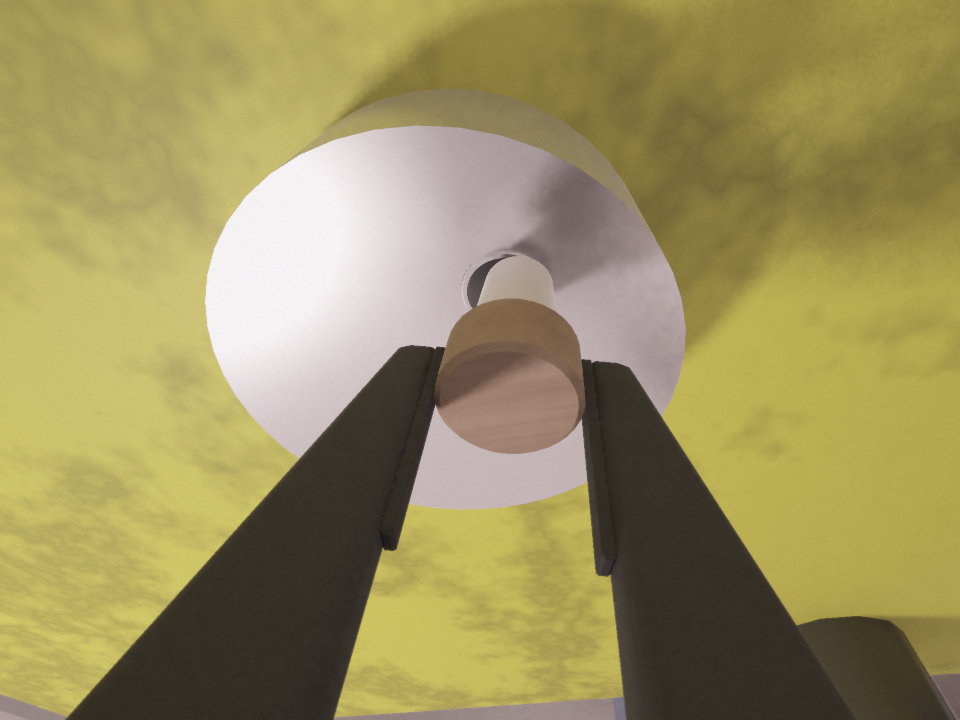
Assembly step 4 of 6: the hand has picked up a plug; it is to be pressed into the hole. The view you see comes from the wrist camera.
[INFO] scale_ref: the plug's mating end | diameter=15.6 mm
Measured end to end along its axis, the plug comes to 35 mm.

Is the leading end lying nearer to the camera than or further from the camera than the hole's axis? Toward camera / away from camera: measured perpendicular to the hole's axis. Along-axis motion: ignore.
nearer
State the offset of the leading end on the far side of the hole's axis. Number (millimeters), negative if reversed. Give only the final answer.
-2.9
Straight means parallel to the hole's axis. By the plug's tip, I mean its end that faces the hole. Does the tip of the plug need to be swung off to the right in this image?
No.
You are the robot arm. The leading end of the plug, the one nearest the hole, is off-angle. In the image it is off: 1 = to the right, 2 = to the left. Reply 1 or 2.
1
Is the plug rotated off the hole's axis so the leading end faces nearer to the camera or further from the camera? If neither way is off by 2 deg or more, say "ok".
ok
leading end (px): (518, 287)
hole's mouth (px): (505, 292)
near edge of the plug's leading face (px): (519, 256)
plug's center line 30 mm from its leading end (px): (510, 383)
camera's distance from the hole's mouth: 10.0 cm
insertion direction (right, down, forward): [0.06, -0.63, 0.78]
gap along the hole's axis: 2.8 mm
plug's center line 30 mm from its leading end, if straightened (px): (520, 387)
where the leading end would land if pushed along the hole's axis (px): (518, 280)
